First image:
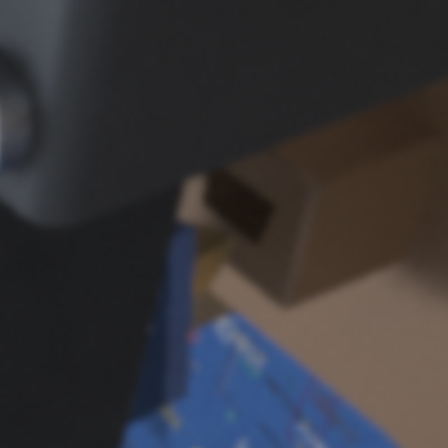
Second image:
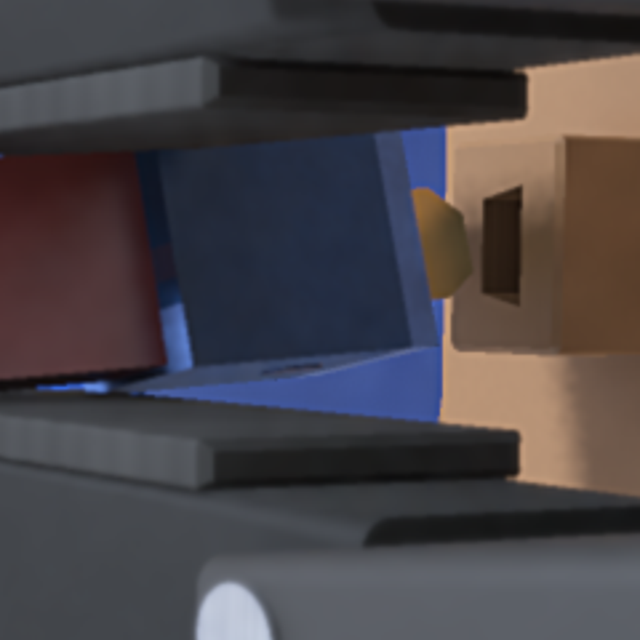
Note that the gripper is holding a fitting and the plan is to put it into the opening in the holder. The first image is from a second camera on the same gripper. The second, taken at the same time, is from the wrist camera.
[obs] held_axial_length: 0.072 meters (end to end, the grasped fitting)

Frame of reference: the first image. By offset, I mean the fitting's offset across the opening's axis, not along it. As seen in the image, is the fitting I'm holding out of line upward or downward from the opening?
downward
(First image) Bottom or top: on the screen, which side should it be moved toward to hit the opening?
top
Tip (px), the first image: (213, 240)
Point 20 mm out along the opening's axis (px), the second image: (230, 243)
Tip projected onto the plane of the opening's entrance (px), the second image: (473, 245)
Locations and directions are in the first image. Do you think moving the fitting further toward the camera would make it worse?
No
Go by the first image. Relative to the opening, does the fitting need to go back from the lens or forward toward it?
Forward toward the lens, 2 mm.
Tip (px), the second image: (459, 245)
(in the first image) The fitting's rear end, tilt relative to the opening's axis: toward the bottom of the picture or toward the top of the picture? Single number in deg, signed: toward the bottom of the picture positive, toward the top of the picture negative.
3
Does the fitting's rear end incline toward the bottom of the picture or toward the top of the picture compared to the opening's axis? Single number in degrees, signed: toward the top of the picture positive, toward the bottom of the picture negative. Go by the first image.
-3
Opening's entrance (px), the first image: (234, 202)
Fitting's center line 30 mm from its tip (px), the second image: (41, 274)
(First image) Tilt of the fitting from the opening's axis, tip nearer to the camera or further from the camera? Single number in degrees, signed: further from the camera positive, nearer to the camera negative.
2
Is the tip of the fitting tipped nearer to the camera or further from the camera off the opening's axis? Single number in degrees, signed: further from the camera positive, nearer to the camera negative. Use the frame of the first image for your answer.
2
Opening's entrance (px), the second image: (501, 246)
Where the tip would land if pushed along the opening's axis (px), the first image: (226, 235)
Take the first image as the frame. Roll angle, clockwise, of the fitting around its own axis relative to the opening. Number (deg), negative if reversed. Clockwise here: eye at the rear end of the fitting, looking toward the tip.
-12
